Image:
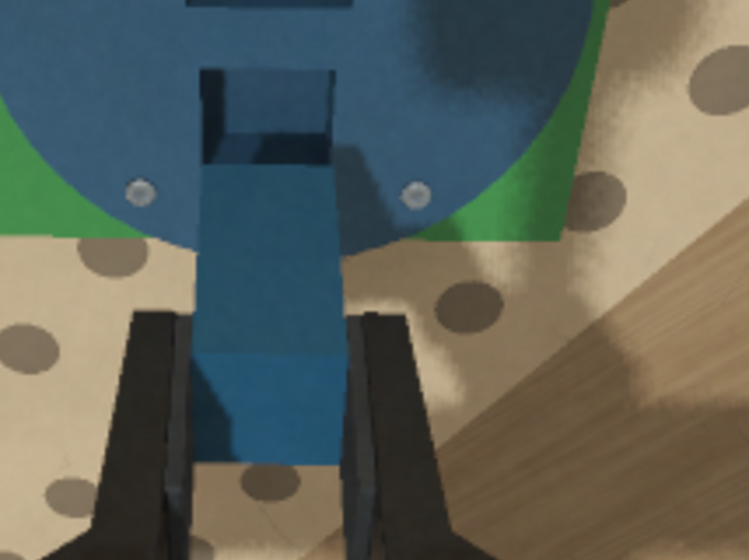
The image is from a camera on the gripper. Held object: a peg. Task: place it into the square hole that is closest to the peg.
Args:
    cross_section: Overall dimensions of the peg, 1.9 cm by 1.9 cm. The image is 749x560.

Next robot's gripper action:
It's lined up and straight, so push it straight in.
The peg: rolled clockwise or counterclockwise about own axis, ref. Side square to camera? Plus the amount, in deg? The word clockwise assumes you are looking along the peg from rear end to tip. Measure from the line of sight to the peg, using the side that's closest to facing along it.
1 deg clockwise
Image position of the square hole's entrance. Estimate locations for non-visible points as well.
(266, 128)
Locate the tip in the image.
(266, 219)
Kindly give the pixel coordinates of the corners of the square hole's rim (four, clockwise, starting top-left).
(199, 68), (336, 69), (329, 184), (202, 183)
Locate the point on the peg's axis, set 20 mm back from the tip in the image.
(267, 302)
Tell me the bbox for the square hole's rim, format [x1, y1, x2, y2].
[199, 68, 336, 184]
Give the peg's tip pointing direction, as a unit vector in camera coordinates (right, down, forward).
[0.00, -0.67, 0.74]
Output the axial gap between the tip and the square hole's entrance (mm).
26
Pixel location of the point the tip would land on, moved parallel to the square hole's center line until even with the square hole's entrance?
(266, 129)
